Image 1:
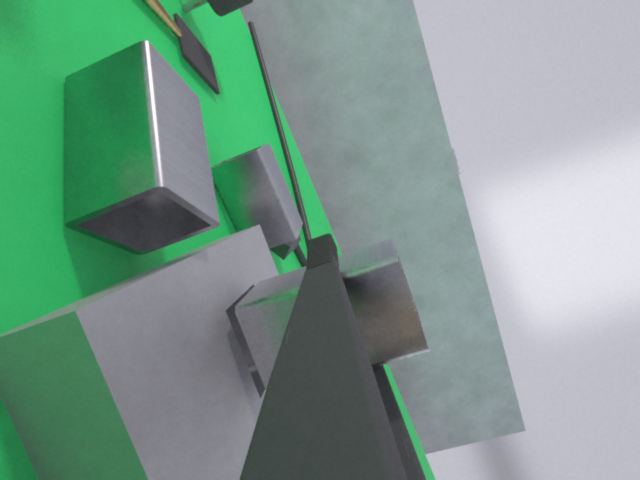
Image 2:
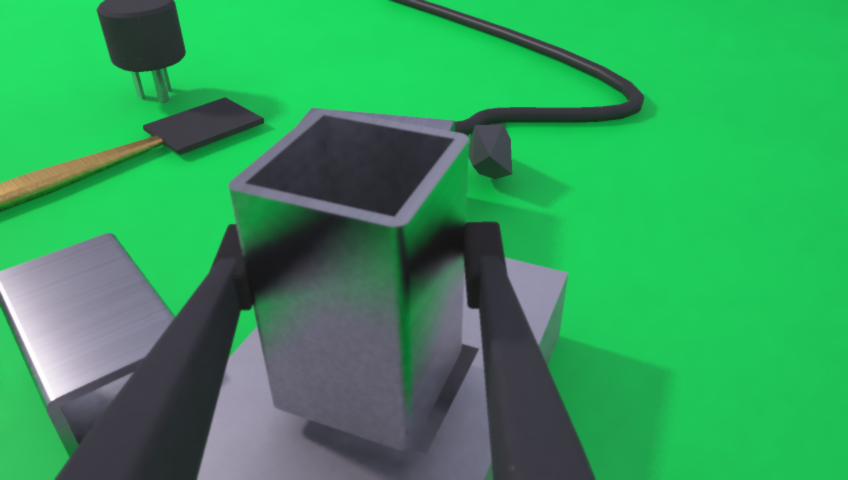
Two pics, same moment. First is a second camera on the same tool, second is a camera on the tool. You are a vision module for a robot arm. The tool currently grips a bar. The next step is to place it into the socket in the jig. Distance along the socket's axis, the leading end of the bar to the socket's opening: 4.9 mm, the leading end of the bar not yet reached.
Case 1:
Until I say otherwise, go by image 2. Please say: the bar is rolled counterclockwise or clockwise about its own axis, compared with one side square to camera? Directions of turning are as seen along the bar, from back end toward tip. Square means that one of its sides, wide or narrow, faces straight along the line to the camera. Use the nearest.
clockwise
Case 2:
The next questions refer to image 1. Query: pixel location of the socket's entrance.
[256, 335]
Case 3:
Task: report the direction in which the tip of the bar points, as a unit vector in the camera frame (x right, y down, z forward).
[-0.93, 0.32, 0.18]
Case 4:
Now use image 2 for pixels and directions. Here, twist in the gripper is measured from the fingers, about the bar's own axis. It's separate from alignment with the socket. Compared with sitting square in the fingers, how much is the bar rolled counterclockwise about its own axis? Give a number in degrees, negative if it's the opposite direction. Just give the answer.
-22
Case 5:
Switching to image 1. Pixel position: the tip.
[264, 333]
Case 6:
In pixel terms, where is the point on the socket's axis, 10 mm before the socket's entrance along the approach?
[282, 327]
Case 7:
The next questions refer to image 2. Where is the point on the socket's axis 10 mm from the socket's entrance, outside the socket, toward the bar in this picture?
[386, 342]
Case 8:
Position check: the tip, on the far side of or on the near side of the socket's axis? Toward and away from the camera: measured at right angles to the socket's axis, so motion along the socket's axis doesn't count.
near side
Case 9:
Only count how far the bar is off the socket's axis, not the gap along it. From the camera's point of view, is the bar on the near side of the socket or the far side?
The near side.
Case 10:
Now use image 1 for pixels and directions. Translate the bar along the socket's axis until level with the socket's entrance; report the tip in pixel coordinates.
[251, 337]
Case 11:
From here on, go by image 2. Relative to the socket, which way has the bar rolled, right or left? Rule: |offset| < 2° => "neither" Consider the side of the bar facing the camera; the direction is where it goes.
neither
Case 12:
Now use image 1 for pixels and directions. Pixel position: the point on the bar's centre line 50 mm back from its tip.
[409, 289]
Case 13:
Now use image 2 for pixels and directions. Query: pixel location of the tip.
[371, 373]
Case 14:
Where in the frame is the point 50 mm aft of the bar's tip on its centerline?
[354, 160]
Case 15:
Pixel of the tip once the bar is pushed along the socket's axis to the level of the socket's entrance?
[372, 390]
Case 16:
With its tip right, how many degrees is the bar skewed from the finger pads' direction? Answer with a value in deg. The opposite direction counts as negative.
0
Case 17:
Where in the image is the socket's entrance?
[388, 376]
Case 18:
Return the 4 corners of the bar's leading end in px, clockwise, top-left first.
[340, 309], [464, 344], [410, 453], [268, 405]
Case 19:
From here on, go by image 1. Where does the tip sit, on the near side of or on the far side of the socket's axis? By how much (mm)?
near side, 5.1 mm
